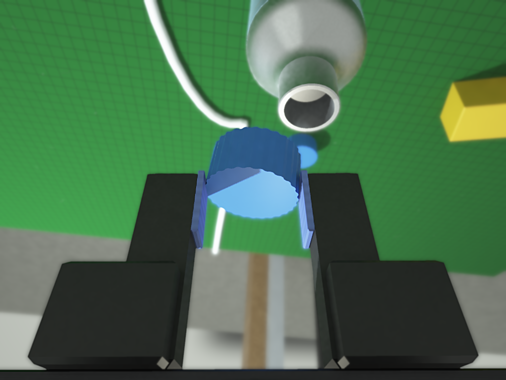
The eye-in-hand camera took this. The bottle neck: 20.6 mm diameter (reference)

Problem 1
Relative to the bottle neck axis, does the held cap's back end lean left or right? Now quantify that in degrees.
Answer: left, 5°
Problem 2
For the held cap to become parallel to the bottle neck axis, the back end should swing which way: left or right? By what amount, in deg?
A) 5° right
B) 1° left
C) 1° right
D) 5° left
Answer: A
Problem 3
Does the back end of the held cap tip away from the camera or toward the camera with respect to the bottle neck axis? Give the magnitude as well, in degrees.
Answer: away, 2°
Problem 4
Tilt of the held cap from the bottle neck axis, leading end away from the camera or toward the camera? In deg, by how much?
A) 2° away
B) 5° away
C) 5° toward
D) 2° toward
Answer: D
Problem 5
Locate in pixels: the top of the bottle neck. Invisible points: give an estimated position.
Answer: (308, 110)
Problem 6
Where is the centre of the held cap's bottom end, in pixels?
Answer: (257, 157)
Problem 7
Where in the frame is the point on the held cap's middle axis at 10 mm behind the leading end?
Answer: (252, 184)
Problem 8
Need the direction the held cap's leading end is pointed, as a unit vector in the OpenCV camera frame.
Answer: [0.13, -0.83, 0.54]
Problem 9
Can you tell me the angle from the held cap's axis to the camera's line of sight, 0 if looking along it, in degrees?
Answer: 52°
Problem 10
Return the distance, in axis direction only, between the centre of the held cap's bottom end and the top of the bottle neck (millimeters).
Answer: 21.0 mm
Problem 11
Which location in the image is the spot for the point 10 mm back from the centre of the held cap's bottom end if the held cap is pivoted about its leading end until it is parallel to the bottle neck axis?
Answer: (255, 183)
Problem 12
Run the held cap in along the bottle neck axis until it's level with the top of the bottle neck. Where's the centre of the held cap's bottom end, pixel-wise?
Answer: (260, 110)
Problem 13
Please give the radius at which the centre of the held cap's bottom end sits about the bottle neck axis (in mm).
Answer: 16.4 mm
